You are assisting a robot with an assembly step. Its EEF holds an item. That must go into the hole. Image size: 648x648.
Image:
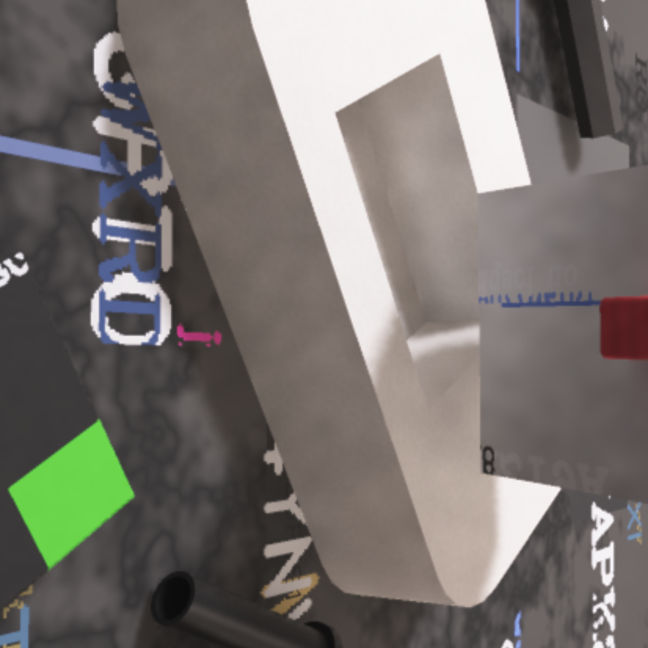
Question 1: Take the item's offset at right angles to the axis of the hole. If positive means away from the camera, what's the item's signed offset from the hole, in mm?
+7.0 mm
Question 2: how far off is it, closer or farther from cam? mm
farther, 7.0 mm
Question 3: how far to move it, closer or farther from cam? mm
closer, 7.0 mm
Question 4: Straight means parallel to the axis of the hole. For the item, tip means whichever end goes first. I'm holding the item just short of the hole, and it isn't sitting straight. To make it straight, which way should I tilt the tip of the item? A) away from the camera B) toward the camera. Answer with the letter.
B
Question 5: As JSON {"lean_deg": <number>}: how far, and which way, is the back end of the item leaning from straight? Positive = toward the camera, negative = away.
{"lean_deg": 24.2}
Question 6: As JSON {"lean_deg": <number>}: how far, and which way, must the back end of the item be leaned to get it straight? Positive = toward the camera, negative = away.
{"lean_deg": -24.2}
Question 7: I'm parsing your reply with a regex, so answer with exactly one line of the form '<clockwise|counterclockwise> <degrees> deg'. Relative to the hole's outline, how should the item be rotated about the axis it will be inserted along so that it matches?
counterclockwise 26.9 deg
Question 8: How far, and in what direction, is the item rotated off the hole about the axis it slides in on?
26.9 degrees clockwise
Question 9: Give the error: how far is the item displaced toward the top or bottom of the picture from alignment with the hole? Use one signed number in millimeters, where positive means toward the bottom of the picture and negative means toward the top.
+16.5 mm
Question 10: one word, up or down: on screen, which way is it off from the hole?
down
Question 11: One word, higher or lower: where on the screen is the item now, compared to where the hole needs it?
lower
